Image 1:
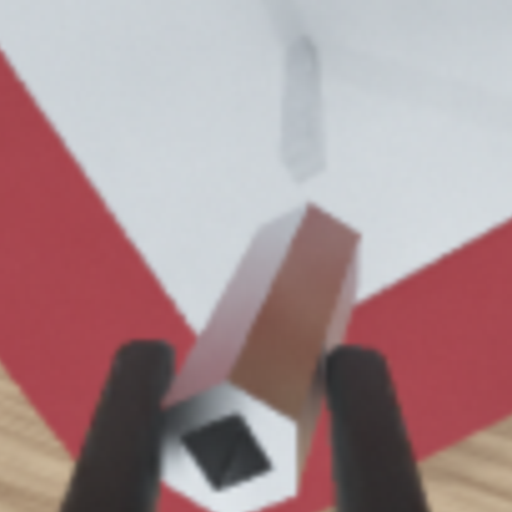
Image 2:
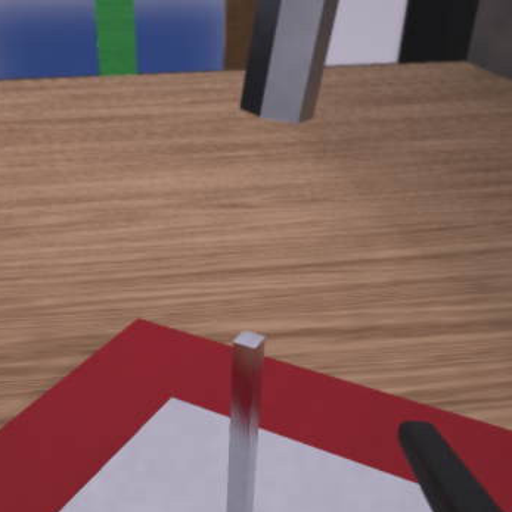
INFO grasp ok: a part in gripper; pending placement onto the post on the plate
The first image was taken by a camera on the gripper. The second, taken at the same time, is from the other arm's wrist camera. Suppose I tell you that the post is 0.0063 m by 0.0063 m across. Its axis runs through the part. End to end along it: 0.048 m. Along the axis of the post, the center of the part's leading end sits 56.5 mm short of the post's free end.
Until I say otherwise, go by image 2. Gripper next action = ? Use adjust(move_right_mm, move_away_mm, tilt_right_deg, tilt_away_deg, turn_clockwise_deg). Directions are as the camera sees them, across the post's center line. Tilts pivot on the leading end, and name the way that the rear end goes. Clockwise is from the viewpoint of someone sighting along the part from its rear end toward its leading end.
adjust(-2.9, 5.2, -8, -5, -2)
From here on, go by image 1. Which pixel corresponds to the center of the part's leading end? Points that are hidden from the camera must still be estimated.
(309, 256)
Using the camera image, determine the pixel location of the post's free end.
(303, 161)
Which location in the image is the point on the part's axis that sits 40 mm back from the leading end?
(244, 411)
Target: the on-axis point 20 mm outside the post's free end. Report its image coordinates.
(303, 201)
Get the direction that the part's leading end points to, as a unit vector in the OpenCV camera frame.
[0.21, -0.38, 0.90]
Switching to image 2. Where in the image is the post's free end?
(249, 339)
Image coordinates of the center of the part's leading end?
(275, 115)
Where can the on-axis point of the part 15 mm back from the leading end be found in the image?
(292, 31)
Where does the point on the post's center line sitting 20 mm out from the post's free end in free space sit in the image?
(253, 268)
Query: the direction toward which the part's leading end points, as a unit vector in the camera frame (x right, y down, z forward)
[-0.13, 0.85, 0.51]
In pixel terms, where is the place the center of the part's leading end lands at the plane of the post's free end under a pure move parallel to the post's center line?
(260, 351)
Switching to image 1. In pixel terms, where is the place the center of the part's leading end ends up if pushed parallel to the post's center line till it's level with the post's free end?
(307, 128)
